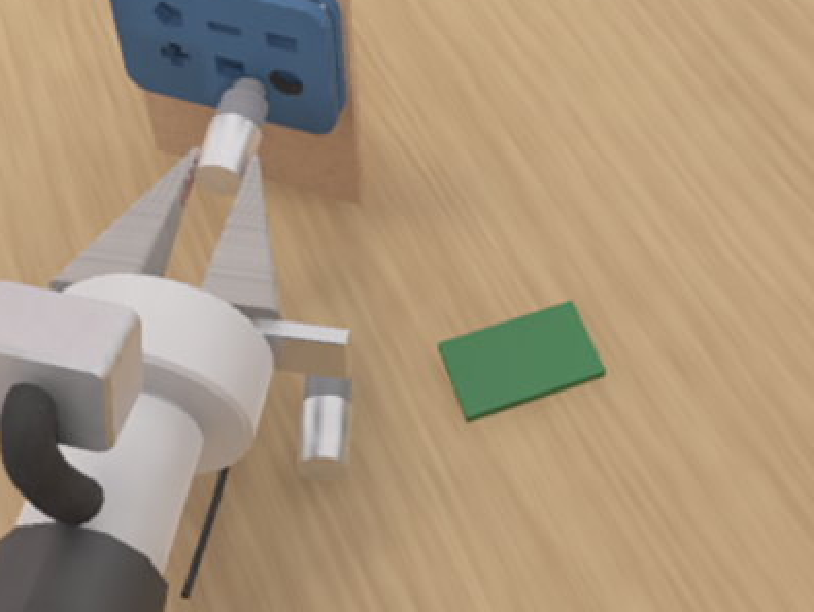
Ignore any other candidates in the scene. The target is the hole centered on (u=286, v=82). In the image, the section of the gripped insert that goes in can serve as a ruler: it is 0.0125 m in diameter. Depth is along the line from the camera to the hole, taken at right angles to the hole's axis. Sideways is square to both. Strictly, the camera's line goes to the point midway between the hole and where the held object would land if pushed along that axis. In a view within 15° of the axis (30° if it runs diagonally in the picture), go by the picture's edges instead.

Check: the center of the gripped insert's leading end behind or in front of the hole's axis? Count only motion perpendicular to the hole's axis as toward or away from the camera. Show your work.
Leading end at [250, 88], hole at [286, 82]
Gap along the axis ≈ 4.4 mm
Pushed straight in, it lands at [254, 80]
Its miss has a component of 12.5 px away from the viewer
Scale that way ≈ 1.52 px/mm
Offset = 12.5 / 1.52 = 8.2 mm
Final answer: Behind
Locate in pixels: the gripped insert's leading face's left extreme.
[236, 82]
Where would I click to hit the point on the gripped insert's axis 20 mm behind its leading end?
[236, 127]
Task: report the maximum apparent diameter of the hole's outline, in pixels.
36 px
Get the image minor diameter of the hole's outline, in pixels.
22 px
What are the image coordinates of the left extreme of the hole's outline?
[270, 74]
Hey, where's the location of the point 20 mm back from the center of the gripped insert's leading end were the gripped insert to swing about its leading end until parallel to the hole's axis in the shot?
[228, 126]
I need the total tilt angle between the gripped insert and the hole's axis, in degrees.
9°
